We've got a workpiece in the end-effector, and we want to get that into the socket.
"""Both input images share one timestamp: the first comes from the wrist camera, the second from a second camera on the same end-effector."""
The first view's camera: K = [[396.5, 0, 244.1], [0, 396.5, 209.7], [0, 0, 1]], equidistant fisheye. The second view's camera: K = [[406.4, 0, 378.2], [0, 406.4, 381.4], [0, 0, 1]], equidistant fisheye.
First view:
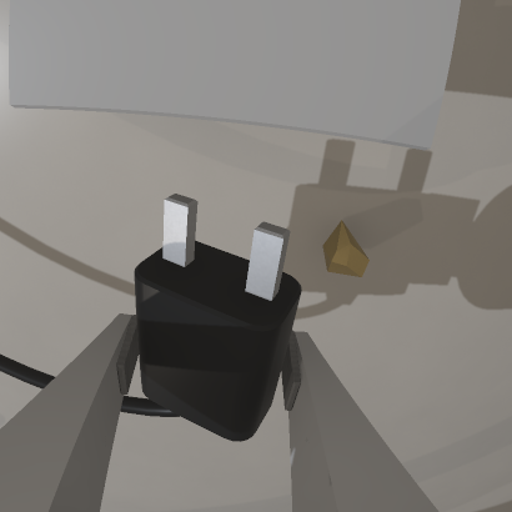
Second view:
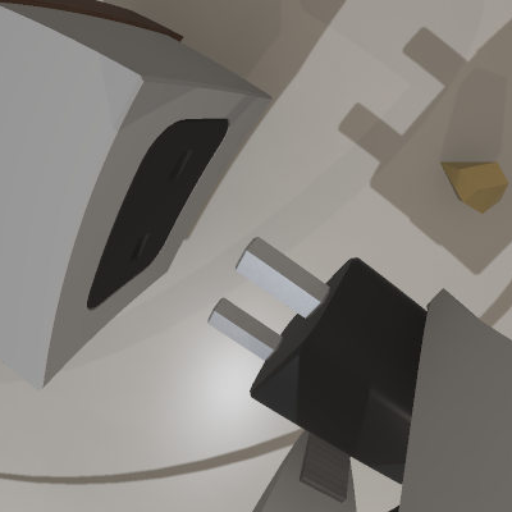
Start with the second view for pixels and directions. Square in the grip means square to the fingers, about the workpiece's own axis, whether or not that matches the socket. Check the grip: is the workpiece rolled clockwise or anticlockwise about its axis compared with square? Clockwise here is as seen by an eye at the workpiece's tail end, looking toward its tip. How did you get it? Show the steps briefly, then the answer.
Across its tip, its midline runs from [222, 290] to [232, 277]
Square in the fingers, that would run from [223, 287] to [230, 280]
So it's rolled about 26° anticlockwise
Answer: Anticlockwise
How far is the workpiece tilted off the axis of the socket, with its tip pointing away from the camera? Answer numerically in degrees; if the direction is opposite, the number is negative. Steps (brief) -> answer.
If it were straight, the workpiece would be seen about 85° from end-on
It's seen about 85° from end-on
Its tail end leans 85 - 85 = 0°
Answer: 0
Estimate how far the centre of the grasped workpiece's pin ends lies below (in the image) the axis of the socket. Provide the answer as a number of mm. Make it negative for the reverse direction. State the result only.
4.5
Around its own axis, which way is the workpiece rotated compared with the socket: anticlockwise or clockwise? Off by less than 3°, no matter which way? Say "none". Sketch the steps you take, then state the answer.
Across its tip, its midline runs from [222, 290] to [232, 277]
Matched to the socket, that would run from [223, 287] to [230, 280]
So it's rolled about 26° anticlockwise
Answer: Anticlockwise
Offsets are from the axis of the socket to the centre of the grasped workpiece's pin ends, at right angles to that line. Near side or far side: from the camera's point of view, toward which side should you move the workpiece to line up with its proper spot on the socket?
Far side
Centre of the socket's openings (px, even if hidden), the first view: [237, 91]
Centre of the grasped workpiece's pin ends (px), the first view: [224, 212]
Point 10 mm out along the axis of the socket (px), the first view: [232, 136]
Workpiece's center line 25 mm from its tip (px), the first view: [215, 305]
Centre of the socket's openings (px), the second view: [157, 209]
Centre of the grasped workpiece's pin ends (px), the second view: [227, 283]
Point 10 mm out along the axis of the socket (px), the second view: [191, 232]
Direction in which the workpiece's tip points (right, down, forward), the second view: [-0.77, -0.53, -0.36]
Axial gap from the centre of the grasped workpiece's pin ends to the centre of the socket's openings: 23.9 mm
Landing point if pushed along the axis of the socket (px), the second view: [133, 220]
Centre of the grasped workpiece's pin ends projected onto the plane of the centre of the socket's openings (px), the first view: [237, 99]
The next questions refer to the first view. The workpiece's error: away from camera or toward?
Toward the camera.
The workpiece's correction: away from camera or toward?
Away from the camera.
